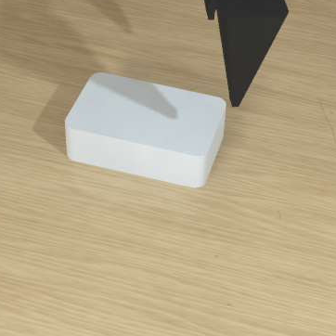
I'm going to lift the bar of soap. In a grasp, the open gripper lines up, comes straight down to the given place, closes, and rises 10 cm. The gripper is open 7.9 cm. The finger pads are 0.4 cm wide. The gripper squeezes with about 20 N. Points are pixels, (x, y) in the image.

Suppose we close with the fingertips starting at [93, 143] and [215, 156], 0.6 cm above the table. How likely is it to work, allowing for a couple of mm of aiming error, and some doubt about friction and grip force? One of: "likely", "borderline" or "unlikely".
unlikely
